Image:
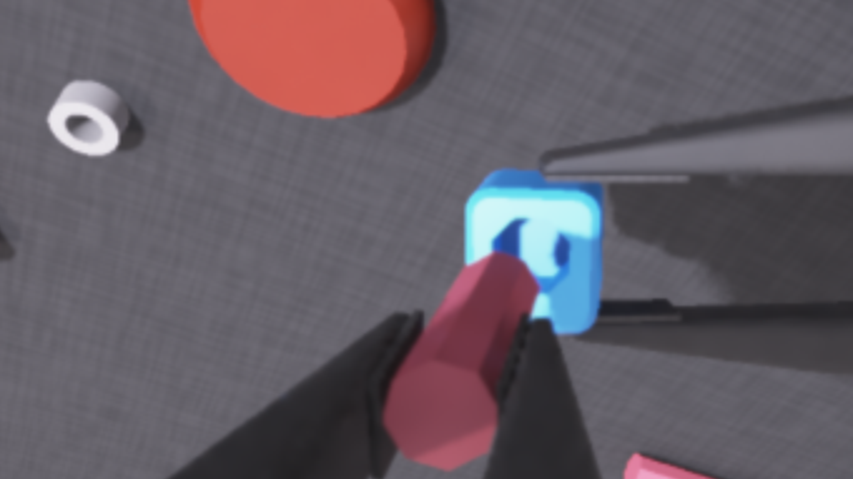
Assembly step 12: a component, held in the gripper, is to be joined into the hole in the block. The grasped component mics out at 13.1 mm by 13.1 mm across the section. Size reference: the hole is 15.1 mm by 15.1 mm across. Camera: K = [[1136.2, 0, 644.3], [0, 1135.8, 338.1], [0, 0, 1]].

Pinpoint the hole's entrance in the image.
(530, 256)
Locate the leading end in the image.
(499, 291)
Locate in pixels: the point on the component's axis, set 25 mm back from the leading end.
(479, 334)
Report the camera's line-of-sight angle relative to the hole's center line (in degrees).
14°
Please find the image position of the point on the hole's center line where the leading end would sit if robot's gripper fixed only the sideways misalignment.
(515, 293)
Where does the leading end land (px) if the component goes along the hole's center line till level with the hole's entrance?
(516, 254)
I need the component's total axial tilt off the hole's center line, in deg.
0°
